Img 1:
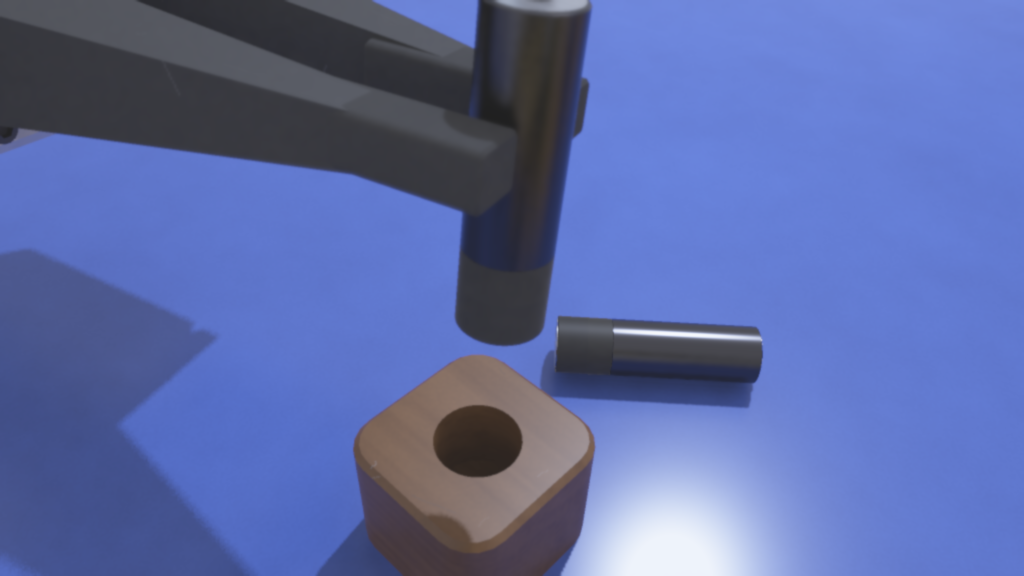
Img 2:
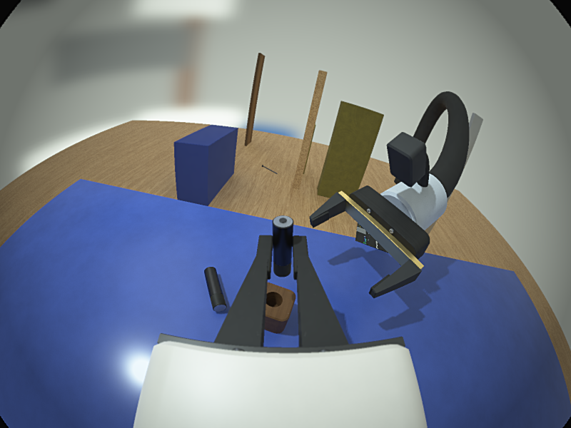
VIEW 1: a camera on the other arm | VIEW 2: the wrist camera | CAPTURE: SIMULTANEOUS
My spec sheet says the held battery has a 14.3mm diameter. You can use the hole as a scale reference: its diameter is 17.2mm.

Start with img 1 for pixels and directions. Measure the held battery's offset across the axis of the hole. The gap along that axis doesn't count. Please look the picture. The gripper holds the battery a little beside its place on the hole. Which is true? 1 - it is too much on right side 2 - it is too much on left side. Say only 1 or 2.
1
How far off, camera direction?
3.9 mm too close to the camera.
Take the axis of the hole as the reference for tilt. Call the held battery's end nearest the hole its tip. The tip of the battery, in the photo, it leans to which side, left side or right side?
left
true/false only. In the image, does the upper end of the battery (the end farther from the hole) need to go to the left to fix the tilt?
true
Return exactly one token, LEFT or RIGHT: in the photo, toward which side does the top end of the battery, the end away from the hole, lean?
RIGHT
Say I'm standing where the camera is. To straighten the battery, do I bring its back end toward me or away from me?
Toward
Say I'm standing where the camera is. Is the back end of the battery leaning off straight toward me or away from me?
Away
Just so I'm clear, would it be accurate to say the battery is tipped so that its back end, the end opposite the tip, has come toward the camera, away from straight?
No
